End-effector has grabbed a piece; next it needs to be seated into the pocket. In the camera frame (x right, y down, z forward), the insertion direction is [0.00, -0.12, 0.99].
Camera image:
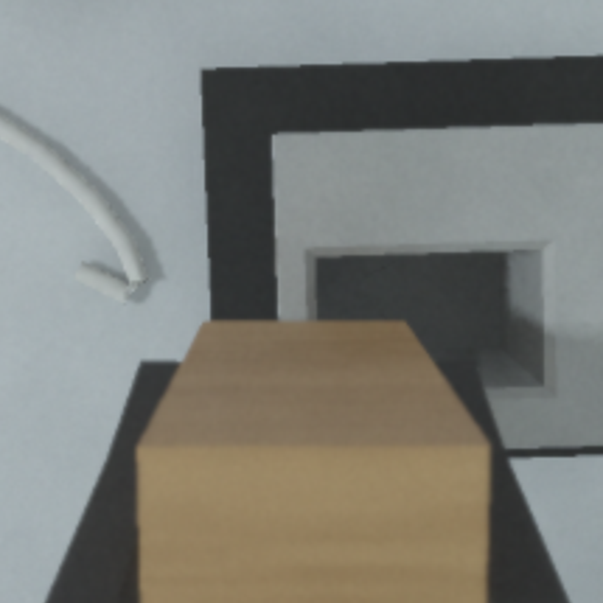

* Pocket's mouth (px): (431, 323)
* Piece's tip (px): (304, 375)
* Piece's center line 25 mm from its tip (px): (305, 405)
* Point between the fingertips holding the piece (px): (307, 399)
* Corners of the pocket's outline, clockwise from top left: (314, 257), (545, 250), (546, 388), (319, 395)
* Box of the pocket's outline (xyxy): [314, 250, 546, 395]
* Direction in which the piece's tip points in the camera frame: [-0.02, -0.14, 0.99]
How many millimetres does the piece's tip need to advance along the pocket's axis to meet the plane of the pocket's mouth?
Hard to tell when looking along the axis: roughly 0 to 21 mm. A look from the side would help.
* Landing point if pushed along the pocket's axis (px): (304, 373)
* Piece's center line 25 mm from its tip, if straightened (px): (303, 402)
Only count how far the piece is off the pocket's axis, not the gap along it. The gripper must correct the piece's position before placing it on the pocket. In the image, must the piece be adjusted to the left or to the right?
To the right
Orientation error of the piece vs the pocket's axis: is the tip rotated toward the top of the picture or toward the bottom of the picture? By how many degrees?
1° up
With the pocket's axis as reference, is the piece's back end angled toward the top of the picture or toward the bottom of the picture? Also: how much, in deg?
1° down
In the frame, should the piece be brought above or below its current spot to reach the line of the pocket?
Above
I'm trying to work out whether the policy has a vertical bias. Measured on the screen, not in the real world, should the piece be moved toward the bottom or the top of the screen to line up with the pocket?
Top
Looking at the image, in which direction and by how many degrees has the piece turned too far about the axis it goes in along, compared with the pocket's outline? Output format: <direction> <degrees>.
clockwise 2
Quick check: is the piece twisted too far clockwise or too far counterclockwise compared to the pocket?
clockwise
